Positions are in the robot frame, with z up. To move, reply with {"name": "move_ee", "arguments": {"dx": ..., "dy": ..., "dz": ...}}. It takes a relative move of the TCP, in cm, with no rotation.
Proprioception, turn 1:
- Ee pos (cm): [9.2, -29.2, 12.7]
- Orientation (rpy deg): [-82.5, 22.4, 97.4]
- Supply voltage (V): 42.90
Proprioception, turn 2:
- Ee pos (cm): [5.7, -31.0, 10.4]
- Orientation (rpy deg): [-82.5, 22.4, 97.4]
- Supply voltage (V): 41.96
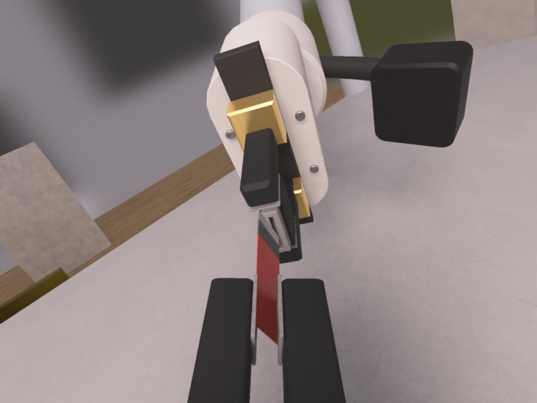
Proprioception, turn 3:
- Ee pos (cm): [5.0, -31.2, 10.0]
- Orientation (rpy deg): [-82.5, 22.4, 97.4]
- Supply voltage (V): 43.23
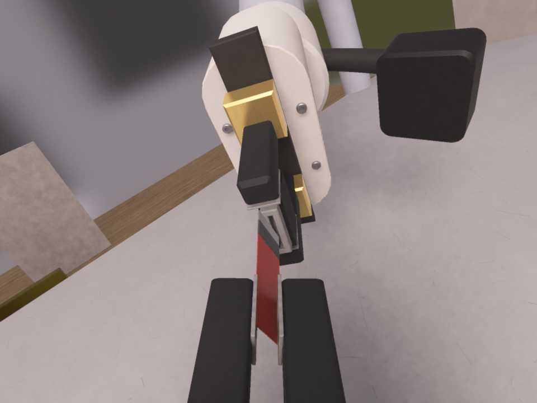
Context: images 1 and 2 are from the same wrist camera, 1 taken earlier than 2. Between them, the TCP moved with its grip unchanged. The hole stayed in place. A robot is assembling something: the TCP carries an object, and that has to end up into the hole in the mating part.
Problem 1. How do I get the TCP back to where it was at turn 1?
{"name": "move_ee", "arguments": {"dx": 4.2, "dy": 2.0, "dz": 2.7}}
